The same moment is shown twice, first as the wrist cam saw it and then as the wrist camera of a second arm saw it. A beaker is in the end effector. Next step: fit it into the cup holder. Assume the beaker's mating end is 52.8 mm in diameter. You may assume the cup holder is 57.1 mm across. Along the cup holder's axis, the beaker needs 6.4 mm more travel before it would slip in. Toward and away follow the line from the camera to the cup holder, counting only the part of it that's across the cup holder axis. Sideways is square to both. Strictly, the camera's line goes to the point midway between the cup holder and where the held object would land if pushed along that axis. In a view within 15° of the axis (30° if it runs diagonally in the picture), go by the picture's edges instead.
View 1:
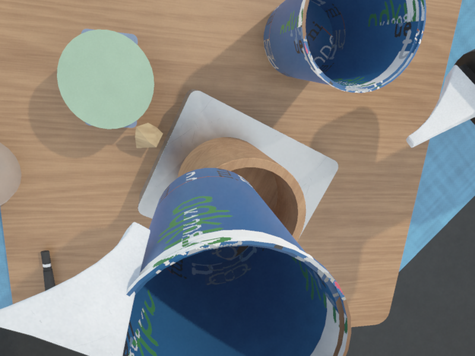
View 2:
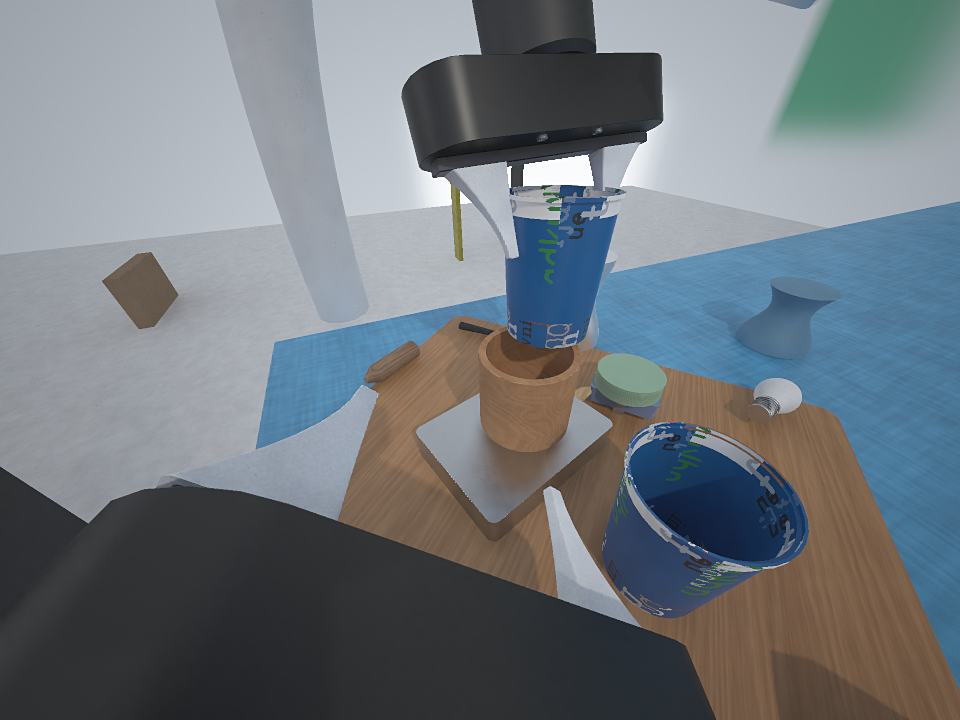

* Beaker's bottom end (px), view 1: (209, 218)
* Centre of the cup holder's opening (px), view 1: (247, 219)
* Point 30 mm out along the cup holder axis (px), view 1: (263, 245)
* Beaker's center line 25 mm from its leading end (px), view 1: (214, 243)
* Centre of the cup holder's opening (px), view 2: (529, 350)
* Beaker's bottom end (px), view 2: (546, 328)
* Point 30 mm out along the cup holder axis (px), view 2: (533, 309)
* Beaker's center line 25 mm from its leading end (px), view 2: (550, 293)
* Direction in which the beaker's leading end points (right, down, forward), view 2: [0.02, 0.84, 0.54]
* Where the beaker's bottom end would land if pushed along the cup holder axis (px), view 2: (545, 336)
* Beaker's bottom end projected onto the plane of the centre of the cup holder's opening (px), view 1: (207, 214)

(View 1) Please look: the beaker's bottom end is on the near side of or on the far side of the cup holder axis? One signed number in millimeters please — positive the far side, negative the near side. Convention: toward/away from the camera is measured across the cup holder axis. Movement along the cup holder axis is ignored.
-13

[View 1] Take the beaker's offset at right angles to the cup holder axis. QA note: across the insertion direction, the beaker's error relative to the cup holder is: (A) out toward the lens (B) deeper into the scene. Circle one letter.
A

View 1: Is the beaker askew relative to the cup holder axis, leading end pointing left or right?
Right

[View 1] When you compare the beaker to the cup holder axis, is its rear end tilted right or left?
Left
